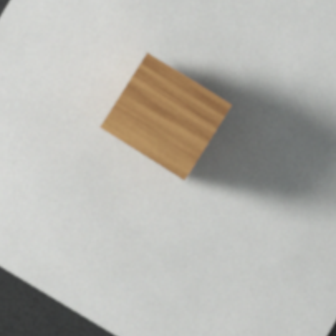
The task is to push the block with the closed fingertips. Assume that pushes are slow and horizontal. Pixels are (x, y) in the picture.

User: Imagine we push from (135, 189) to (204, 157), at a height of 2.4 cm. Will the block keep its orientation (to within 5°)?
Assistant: No.

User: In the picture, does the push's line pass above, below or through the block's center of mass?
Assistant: Below it

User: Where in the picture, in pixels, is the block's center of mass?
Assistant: (166, 118)

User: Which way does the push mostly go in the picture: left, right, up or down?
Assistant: right
